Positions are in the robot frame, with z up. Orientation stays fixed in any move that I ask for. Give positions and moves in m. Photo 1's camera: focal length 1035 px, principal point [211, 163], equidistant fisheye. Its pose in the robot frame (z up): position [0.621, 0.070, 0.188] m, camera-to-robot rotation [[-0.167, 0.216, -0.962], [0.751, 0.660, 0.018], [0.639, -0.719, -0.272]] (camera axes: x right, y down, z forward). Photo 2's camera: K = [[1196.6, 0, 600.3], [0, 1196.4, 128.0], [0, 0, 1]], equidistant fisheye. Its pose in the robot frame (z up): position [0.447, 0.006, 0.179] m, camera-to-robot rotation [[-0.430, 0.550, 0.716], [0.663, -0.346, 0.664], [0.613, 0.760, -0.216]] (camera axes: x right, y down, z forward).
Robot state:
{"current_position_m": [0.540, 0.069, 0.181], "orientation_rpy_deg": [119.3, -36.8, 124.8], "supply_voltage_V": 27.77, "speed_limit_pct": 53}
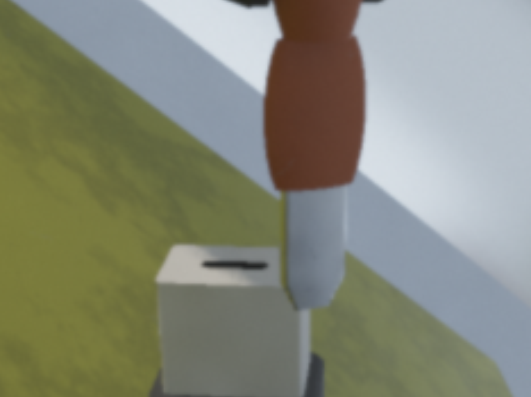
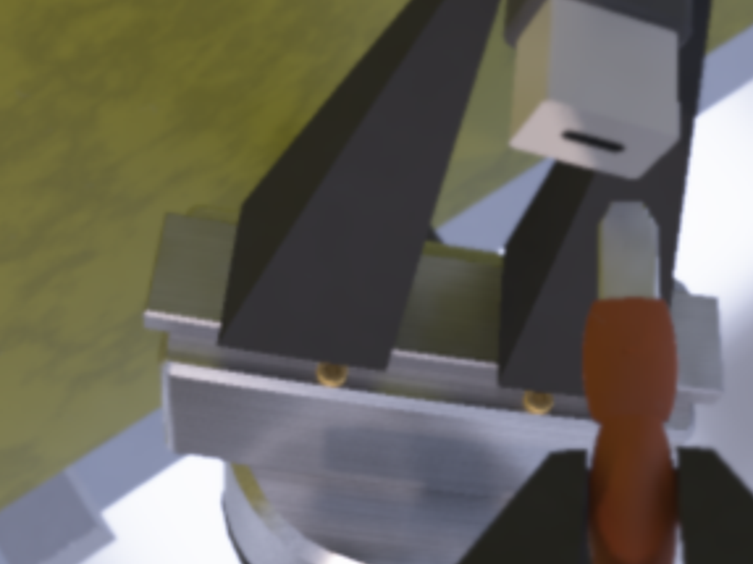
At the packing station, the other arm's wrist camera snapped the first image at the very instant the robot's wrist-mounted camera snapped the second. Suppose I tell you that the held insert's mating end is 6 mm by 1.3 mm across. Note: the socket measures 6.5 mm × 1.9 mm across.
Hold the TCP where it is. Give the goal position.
[0.540, 0.069, 0.181]
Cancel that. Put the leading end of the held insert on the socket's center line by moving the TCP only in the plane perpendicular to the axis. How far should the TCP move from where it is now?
[-0.009, -0.007, -0.005]
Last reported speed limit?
53%
